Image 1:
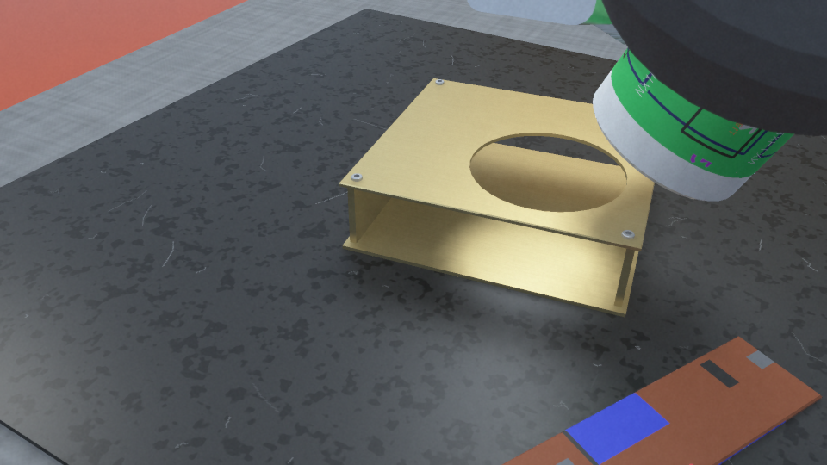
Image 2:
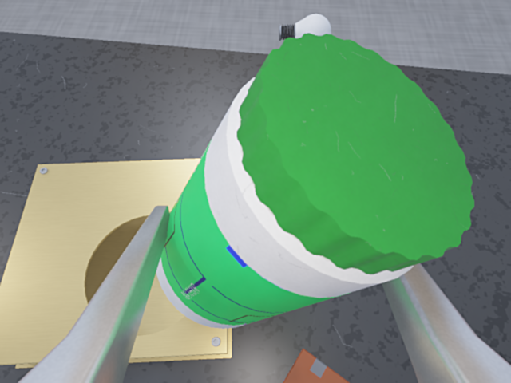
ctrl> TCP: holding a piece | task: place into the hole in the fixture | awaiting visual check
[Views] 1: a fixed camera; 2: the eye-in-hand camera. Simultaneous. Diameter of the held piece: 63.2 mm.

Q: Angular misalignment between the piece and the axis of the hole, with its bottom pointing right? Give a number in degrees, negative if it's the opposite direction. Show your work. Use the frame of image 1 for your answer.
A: Bottom at [662, 142]
10 mm back along its center line: [678, 123]
If it were straight, that would be at [667, 118]
The difference has a component of 11.7 px right
At about 2.84 px/mm, that's 11.7 / 2.84 = 4.1 mm
Its back end leans asin(4.1 / 10) = 24° that way, so its bottom points left
Final answer: -24
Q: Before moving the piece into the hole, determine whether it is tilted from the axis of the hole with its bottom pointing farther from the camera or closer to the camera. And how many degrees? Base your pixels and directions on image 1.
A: Farther, 3°
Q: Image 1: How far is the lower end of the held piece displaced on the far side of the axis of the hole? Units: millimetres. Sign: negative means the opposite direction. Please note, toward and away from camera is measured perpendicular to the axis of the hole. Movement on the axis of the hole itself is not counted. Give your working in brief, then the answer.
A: Image 1: bottom at [662, 142], hole at [547, 168]
Image 2: bottom at [222, 257], hole at [146, 270]
Let g be the gap along the axis, d the offset away from image 1's camera, and s the offset to the right in image 1
s ≈ 41.6 mm
In image 1 it looks 14.9 mm out along the axis: 0.87 g + 0.49 d - 0.04 s = 14.9
In image 2 it looks 27.5 mm across the axis (right is positive): 0.67 d + 0.74 s = 27.5
Solving: g = 21.8 mm, d = -4.9 mm
Final answer: -4.9
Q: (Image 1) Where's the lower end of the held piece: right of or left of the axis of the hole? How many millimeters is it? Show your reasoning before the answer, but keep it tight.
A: Bottom at [662, 142], hole at [547, 168]
Gap along the axis ≈ 21.8 mm
Pushed straight in, it lands at [650, 191]
Its miss has a component of 105.5 px right
Scale that way ≈ 2.54 px/mm
Offset = 105.5 / 2.54 = 41.5 mm
Final answer: Right, 41.5 mm
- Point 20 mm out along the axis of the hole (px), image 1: [553, 125]
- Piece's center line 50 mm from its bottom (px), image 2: [269, 219]
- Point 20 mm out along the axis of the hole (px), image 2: [135, 258]
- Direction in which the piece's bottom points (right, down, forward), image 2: [-0.42, 0.43, 0.80]
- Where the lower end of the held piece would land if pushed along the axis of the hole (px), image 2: [225, 270]
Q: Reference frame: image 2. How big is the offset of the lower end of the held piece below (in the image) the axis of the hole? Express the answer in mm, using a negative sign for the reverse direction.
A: 0.3
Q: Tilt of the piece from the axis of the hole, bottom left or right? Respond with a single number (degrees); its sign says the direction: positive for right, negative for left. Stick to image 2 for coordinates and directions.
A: -25
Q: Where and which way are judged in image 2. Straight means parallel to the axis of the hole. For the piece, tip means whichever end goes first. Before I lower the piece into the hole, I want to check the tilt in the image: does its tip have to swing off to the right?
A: Yes
